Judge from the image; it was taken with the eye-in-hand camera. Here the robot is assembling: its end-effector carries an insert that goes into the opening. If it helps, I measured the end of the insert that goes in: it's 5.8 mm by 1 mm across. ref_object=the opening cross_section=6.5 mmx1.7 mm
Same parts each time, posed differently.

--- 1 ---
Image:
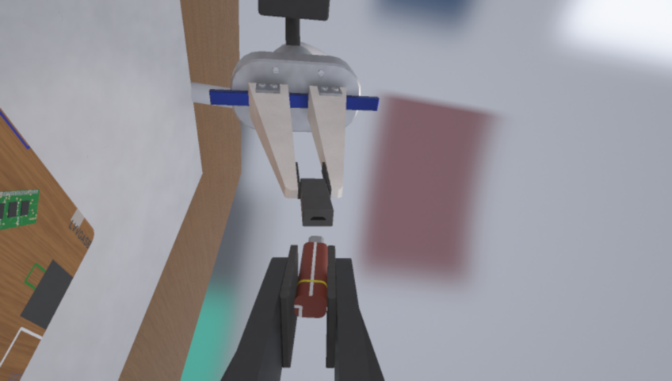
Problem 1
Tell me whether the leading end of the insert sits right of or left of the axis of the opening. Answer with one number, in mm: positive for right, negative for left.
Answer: -1.8

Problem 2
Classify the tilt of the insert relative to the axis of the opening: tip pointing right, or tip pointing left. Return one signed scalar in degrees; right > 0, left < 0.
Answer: 6

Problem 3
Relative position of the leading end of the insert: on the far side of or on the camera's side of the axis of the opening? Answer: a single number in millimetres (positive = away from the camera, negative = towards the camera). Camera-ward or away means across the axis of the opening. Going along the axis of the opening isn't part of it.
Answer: 1.3
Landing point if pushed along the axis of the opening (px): (314, 222)

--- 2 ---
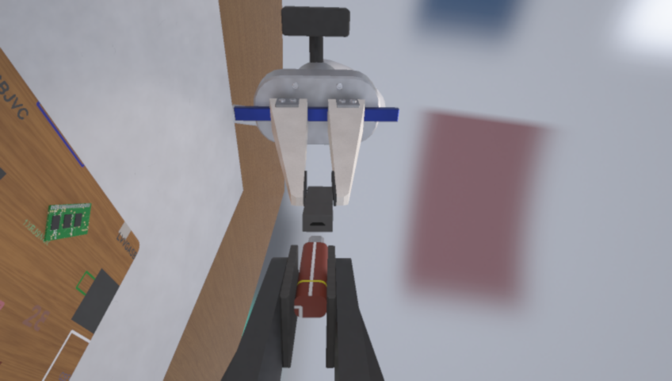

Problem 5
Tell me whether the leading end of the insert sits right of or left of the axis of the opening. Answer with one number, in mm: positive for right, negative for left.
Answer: 0.0

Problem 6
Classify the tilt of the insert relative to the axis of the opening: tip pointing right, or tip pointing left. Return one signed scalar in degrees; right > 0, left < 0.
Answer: 0

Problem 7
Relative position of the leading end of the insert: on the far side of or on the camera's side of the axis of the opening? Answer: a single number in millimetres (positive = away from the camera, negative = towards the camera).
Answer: 0.0
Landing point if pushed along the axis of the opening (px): (317, 224)

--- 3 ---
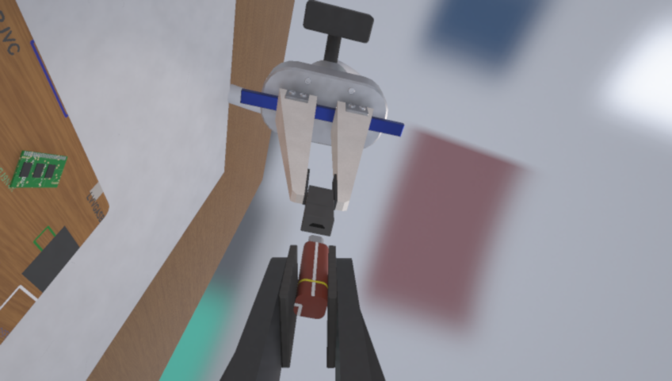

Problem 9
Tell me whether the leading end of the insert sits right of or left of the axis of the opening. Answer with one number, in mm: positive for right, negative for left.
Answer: 0.1

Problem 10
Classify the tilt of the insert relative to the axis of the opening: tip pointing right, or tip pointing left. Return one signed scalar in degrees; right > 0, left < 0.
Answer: 0

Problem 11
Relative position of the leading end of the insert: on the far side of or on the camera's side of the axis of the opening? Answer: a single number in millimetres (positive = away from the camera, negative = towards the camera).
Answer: 0.0
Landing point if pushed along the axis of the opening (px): (317, 225)

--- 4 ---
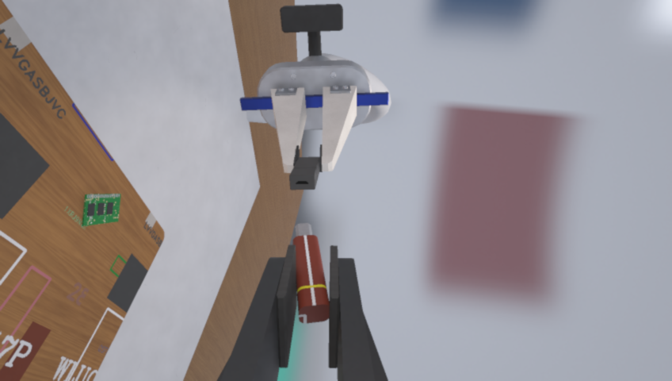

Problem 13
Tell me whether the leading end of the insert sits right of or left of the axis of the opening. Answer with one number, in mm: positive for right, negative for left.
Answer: 6.0

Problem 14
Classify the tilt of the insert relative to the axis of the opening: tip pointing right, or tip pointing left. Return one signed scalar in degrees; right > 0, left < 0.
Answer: -14
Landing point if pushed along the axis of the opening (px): (313, 185)

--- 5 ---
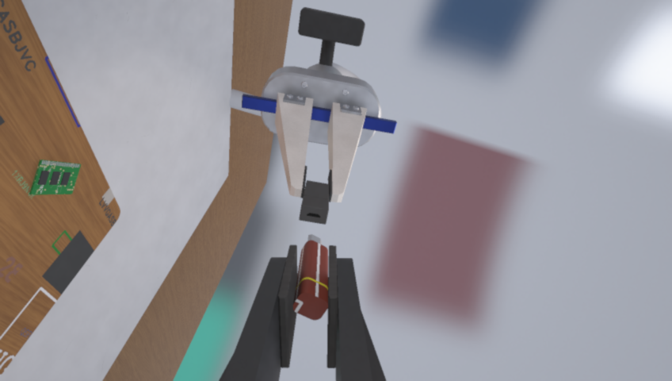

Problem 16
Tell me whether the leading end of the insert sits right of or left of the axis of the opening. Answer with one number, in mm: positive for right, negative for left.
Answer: 1.7

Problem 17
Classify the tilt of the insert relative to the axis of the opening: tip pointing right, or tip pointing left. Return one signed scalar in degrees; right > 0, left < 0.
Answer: 0

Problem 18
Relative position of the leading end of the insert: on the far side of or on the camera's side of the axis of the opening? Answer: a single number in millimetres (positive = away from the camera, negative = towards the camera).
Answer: -2.7
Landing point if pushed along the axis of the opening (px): (318, 210)

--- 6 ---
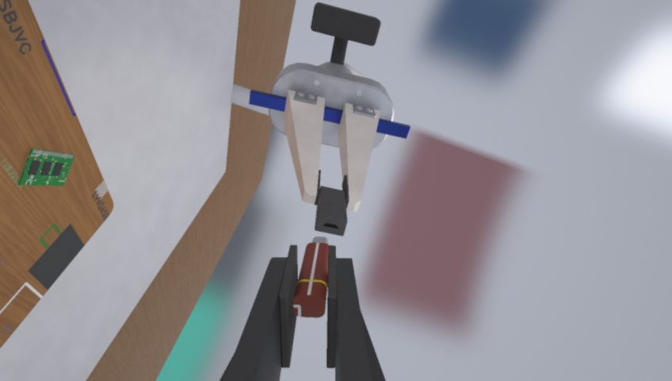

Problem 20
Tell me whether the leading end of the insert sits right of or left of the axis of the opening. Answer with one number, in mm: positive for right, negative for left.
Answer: -4.0

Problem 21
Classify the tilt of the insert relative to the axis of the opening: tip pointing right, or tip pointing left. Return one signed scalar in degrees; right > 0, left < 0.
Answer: 3

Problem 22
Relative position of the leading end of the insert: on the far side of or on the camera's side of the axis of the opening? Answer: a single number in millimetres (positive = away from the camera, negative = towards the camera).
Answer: -0.9
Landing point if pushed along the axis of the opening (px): (321, 223)

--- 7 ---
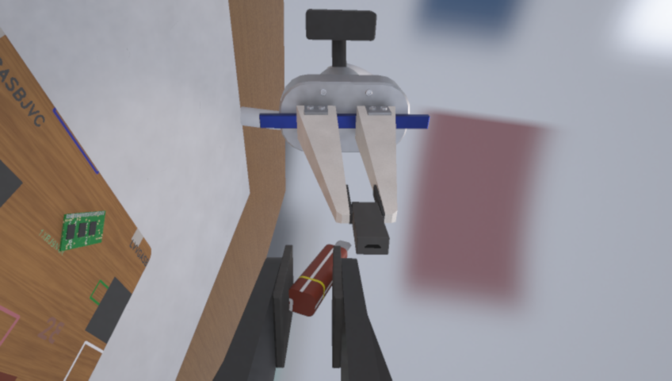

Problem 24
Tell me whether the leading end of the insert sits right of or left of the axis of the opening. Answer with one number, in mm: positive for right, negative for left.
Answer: -10.5

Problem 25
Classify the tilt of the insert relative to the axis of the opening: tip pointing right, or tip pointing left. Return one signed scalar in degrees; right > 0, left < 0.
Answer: 19

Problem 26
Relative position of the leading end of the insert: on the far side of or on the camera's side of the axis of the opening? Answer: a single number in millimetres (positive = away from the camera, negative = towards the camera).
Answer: -4.3
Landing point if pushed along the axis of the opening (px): (344, 240)
